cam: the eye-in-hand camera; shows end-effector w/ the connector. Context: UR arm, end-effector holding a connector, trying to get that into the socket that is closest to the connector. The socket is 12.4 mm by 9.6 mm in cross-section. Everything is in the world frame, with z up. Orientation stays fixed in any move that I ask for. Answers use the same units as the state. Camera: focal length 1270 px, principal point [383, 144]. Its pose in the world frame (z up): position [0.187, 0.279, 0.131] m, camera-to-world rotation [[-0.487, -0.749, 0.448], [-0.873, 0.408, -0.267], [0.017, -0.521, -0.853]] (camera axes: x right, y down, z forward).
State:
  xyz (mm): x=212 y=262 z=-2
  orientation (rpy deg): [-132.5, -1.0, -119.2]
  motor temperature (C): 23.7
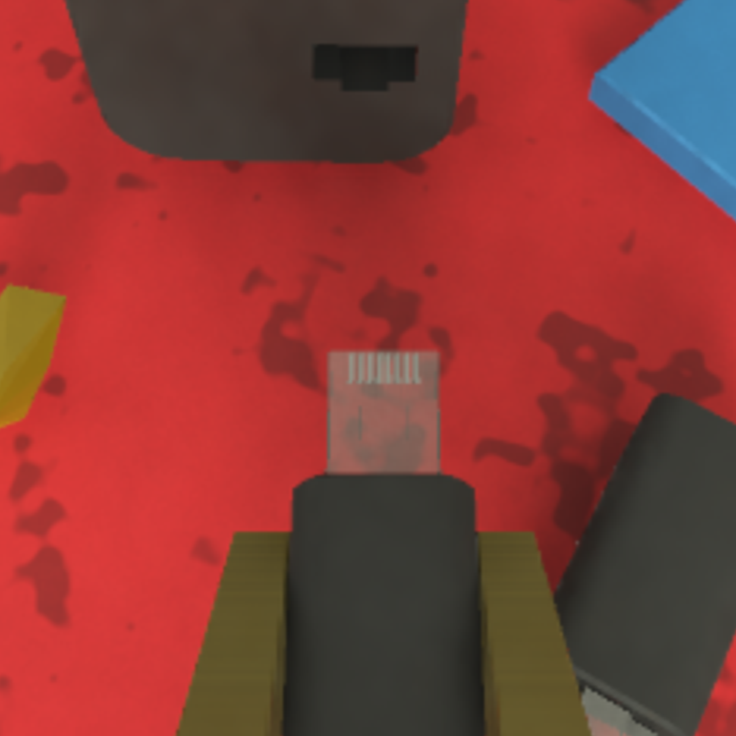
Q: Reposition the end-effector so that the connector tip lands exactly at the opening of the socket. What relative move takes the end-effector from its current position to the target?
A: x=32 y=-15 z=6

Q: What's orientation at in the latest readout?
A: [-132.5, -1.0, -119.2]

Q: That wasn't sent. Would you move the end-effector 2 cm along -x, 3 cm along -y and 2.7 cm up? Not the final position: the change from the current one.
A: x=-20 y=-30 z=27
